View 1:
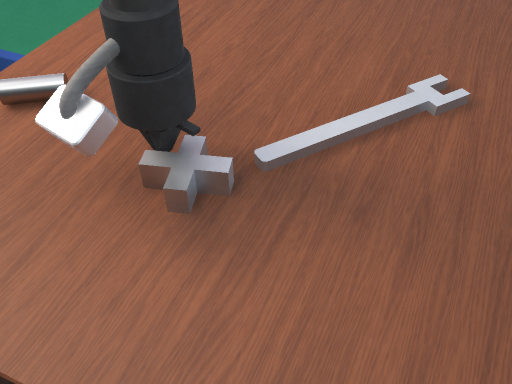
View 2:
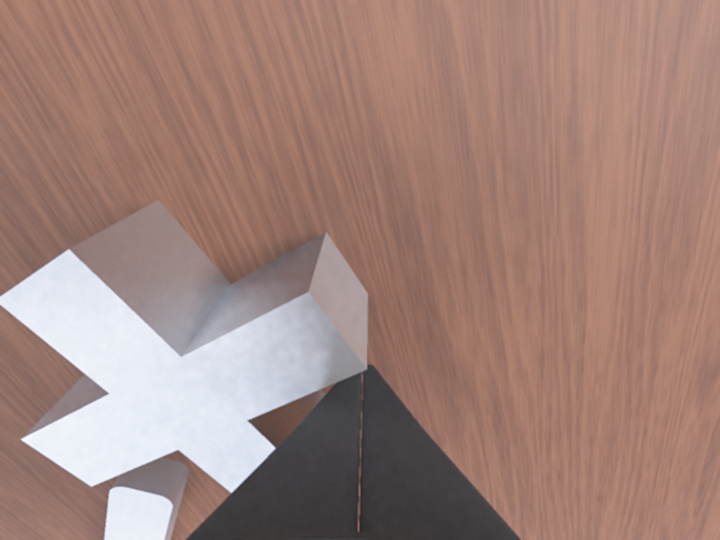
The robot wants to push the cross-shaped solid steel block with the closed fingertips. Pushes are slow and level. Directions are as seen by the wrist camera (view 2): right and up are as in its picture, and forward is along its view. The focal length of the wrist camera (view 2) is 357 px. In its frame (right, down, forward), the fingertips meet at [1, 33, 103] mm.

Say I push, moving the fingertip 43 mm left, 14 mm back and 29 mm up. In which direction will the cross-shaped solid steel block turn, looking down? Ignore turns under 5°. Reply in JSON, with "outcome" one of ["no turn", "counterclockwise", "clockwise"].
{"outcome": "counterclockwise"}

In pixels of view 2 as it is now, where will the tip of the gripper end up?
[190, 283]

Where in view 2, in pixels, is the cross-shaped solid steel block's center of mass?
[206, 361]
